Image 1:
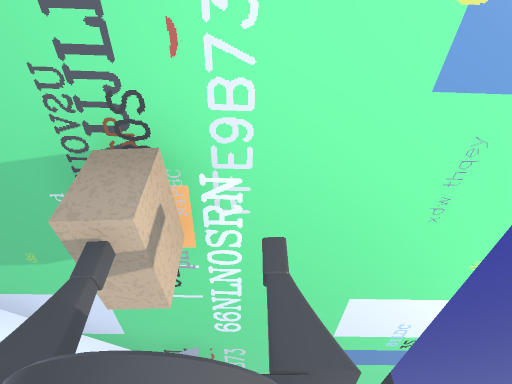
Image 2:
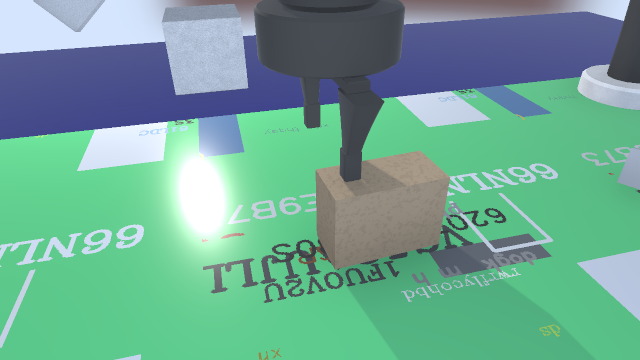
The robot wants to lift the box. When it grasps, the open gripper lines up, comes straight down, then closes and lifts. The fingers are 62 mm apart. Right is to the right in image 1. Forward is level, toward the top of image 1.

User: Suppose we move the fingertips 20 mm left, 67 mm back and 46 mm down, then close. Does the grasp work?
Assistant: No
